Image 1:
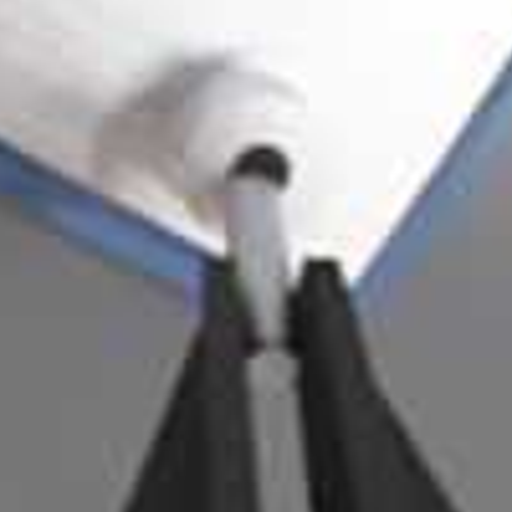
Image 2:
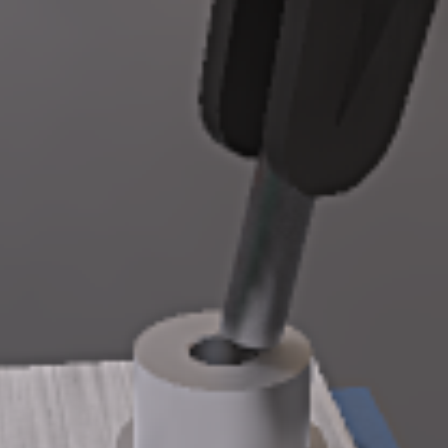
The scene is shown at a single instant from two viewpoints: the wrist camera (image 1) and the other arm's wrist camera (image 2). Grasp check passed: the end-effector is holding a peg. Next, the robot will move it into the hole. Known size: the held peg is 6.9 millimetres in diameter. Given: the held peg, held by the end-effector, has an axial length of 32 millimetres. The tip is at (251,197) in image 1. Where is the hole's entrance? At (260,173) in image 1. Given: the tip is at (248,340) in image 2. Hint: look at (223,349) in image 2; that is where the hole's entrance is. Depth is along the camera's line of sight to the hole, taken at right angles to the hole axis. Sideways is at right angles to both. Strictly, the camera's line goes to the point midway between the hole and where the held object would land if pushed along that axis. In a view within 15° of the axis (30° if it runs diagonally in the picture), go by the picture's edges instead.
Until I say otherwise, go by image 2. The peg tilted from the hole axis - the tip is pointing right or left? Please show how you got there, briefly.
Tip at (248,340)
10 mm back along its center line: (268,255)
If it were straight, that would be at (250,253)
The difference has a component of 17.9 px right
At about 9.4 px/mm, that's 17.9 / 9.4 = 1.9 mm
Its back end leans asin(1.9 / 10) = 11° that way, so its tip points left
Answer: Left
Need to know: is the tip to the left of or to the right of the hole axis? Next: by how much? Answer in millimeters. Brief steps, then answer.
Tip at (248,340), hole at (223,349)
Gap along the axis ≈ 0.6 mm
Pushed straight in, it lands at (248,345)
Its miss has a component of 25.5 px right
Scale that way ≈ 9.28 px/mm
Offset = 25.5 / 9.28 = 2.7 mm
Answer: Right, 2.7 mm
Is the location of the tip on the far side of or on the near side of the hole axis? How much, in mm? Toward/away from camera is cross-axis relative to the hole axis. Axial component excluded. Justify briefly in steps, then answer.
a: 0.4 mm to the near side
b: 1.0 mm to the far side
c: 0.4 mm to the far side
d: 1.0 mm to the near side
Image 2: tip at (248,340), hole at (223,349)
Image 1: tip at (251,197), hole at (260,173)
Let g be the gap along the axis, d the offset away from image 2's camera, and s the offset to the right in image 2
s ≈ 2.8 mm
In image 2 it looks 1.0 mm out along the axis: 0.9 g + 0.44 d = 1.0
In image 1 it looks 2.0 mm out along the axis: 0.42 g + 0.85 d + 0.31 s = 2.0
Solving: g = 0.6 mm, d = 1.0 mm
Answer: b
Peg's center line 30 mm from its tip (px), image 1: (270,358)
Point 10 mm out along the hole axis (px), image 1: (278,207)
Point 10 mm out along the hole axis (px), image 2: (224,262)
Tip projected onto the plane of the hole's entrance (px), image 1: (250,195)
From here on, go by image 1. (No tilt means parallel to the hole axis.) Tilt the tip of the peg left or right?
Left
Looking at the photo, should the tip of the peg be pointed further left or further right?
It should be pointed further left.
